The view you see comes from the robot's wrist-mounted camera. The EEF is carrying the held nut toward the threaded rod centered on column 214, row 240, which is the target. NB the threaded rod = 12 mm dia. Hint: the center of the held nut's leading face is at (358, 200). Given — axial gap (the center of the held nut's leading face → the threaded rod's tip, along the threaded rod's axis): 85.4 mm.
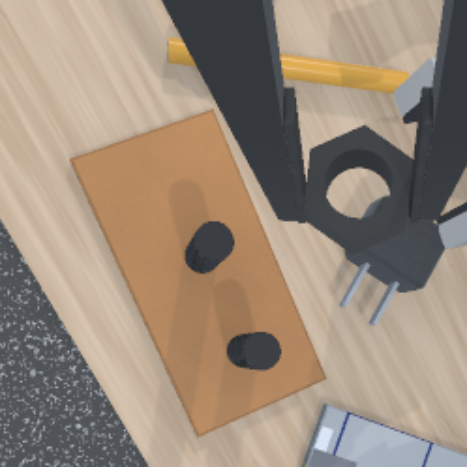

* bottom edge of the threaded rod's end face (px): (215, 260)
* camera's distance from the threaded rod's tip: 23.9 cm
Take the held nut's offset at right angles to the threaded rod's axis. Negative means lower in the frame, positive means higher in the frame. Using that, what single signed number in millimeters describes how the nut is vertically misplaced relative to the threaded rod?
-2.6 mm
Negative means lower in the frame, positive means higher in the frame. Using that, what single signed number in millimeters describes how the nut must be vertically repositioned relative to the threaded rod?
+2.6 mm
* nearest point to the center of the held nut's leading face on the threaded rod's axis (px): (265, 180)
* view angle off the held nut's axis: 16.8 deg
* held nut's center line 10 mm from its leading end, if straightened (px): (374, 190)
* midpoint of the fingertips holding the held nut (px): (358, 208)
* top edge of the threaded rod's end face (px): (214, 221)
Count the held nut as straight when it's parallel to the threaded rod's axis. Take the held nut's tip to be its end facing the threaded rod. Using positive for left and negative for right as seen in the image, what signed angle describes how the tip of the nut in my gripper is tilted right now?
-16.8°
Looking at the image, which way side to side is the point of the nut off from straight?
Right
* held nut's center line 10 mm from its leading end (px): (358, 184)
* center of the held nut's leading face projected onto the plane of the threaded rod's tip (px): (276, 252)
